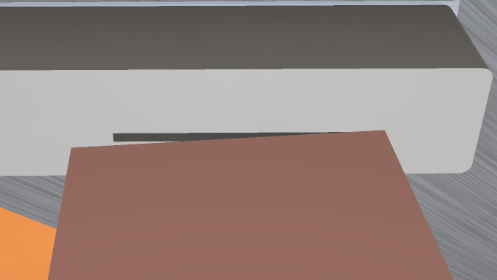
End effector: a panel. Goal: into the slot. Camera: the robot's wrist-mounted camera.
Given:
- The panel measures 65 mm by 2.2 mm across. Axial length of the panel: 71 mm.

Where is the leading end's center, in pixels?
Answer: (230, 142)
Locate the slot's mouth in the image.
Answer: (243, 136)
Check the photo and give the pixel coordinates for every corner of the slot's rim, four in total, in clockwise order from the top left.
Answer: (113, 133), (373, 131), (371, 140), (114, 141)
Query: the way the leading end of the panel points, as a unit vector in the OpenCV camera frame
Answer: [-0.09, -0.54, 0.84]
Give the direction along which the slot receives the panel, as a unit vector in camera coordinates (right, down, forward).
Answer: [-0.01, -0.54, 0.84]
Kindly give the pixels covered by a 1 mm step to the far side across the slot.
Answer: 3.2
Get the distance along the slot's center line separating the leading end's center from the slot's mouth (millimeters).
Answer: 24 mm
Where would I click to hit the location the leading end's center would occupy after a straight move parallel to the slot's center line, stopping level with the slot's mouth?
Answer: (230, 79)
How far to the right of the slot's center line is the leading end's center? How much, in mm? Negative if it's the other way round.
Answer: -3
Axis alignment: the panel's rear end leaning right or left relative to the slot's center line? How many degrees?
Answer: Right, 5 deg
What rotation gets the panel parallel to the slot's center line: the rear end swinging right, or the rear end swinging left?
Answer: Left
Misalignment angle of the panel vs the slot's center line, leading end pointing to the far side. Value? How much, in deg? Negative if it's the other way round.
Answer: -1
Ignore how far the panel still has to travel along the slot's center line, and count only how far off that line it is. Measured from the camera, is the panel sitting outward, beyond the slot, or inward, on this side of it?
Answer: Inward
